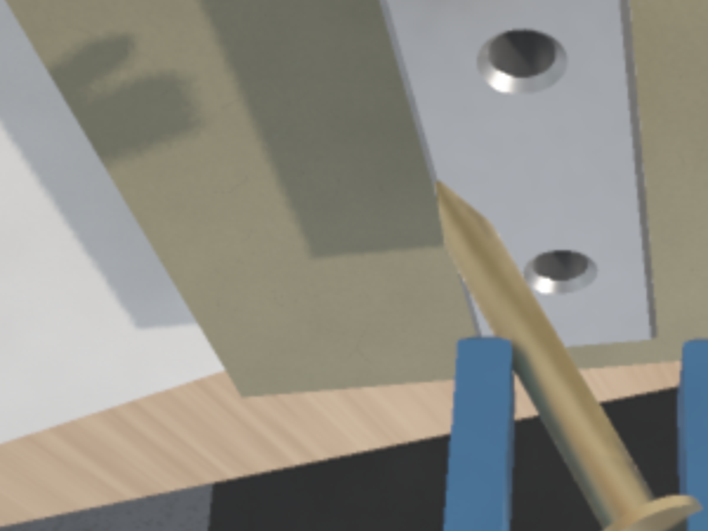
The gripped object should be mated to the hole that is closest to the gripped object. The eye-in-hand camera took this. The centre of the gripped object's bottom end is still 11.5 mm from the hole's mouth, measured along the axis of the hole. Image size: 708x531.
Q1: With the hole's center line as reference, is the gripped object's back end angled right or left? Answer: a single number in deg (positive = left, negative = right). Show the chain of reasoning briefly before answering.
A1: Tip at (438, 183)
30 mm back along its center line: (575, 420)
If it were straight, that would be at (434, 460)
The difference has a component of 140.5 px right
At about 11.78 px/mm, that's 140.5 / 11.78 = 11.9 mm
Its back end leans asin(11.9 / 30) = 23° that way, so its tip points left
Answer: -23
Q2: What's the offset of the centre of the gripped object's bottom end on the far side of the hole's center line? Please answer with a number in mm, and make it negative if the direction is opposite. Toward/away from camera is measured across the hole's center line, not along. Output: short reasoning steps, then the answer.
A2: Tip at (438, 183), hole at (522, 62)
Gap along the axis ≈ 11.5 mm
Pushed straight in, it lands at (439, 92)
Its miss has a component of 31.0 px away from the camera
Scale that way ≈ 7.15 px/mm
Offset = 31.0 / 7.15 = 4.3 mm
Answer: 4.3
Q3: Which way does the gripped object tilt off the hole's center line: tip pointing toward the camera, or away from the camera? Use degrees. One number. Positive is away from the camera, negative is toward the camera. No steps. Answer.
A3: 5
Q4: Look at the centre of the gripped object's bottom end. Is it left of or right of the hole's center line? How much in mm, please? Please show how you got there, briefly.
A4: Tip at (438, 183), hole at (522, 62)
Gap along the axis ≈ 11.5 mm
Pushed straight in, it lands at (439, 92)
Its miss has a component of 83.1 px left
Scale that way ≈ 10.19 px/mm
Offset = 83.1 / 10.19 = 8.2 mm
Answer: left, 8.2 mm
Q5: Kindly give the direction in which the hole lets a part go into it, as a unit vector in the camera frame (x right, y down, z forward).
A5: [-0.04, -0.87, 0.50]
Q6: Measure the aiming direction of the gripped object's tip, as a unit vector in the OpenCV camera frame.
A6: [-0.44, -0.75, 0.49]
